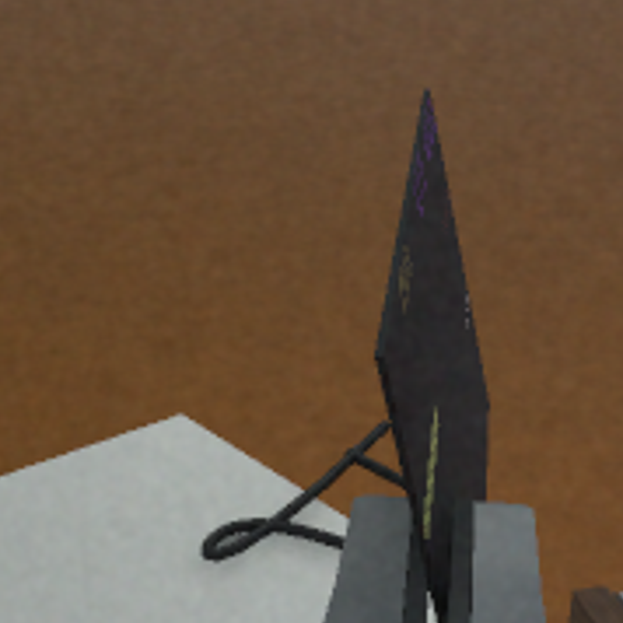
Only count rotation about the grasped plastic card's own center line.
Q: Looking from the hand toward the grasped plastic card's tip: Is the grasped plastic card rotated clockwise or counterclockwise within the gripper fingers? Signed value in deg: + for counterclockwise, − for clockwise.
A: 13

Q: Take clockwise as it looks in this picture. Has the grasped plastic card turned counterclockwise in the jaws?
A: Yes

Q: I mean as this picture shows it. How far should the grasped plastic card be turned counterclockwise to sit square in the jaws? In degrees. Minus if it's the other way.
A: -13

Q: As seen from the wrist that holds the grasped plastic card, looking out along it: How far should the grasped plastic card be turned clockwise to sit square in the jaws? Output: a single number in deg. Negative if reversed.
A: 13
